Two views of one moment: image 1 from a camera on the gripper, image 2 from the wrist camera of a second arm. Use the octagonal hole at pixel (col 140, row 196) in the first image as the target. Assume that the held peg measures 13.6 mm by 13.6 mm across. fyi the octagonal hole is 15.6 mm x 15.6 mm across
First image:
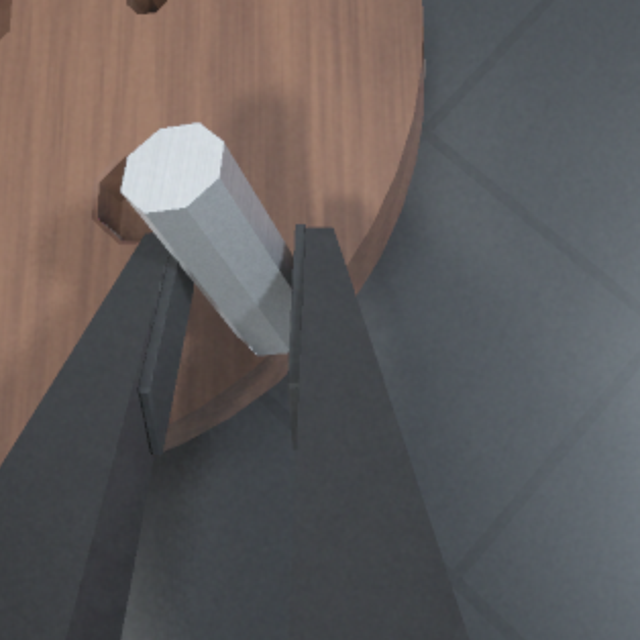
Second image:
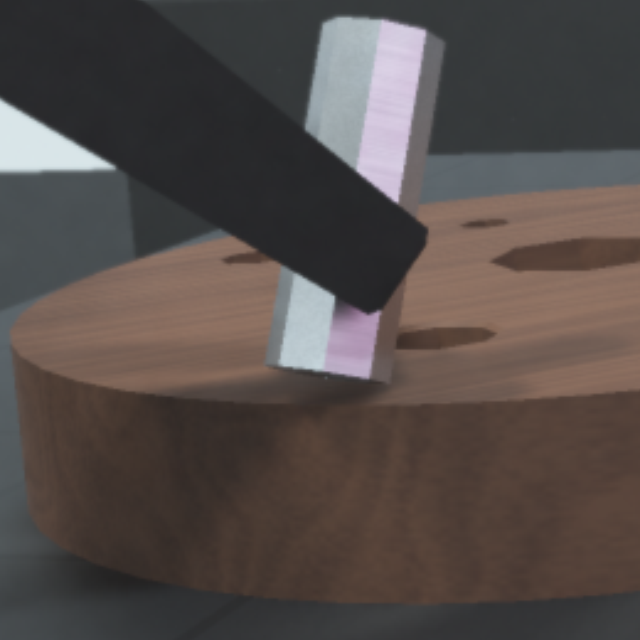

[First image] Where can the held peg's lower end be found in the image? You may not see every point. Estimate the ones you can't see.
[277, 316]
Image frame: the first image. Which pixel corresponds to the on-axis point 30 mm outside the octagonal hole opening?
[78, 135]
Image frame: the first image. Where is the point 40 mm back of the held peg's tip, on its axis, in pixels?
[176, 173]
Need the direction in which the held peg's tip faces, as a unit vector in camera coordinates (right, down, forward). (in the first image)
[0.26, 0.55, 0.79]
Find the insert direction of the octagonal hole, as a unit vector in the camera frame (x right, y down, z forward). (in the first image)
[0.08, 0.28, 0.96]
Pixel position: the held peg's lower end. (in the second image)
[326, 375]
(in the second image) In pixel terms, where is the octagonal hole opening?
[435, 335]
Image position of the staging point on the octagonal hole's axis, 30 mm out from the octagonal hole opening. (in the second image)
[416, 107]
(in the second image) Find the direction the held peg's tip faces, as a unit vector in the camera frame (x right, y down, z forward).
[-0.13, 0.97, -0.18]
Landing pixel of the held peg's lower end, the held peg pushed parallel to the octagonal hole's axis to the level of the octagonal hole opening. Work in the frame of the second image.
[329, 398]
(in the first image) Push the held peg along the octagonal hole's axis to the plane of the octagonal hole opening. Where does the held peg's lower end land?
[280, 319]
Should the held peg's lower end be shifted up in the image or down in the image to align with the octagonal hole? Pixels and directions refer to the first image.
up
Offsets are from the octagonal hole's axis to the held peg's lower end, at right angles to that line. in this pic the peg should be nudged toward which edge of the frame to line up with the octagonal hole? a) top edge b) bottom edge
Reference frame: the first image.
a
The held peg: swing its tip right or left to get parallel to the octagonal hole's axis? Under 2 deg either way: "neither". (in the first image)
left
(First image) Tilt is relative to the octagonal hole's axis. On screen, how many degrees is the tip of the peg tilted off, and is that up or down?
18.1°, down
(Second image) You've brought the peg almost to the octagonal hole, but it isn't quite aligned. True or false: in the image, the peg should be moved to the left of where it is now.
False
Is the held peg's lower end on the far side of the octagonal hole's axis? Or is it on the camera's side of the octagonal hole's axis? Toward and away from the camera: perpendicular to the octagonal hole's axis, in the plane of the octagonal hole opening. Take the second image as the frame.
camera's side
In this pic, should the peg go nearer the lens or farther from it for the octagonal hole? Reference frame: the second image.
Farther
